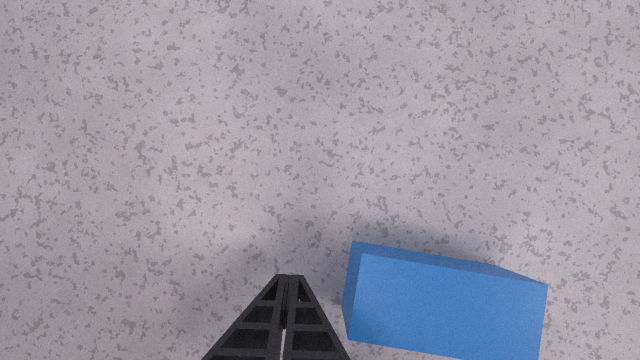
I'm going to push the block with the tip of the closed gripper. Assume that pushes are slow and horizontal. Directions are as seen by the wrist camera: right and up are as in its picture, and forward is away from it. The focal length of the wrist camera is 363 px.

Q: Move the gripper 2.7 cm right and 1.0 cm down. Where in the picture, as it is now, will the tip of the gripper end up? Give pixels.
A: (362, 311)

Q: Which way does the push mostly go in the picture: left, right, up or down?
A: right

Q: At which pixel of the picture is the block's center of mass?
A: (431, 297)

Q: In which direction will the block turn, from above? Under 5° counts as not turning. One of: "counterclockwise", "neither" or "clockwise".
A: counterclockwise

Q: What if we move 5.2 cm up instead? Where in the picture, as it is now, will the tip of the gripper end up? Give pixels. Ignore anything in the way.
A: (289, 146)
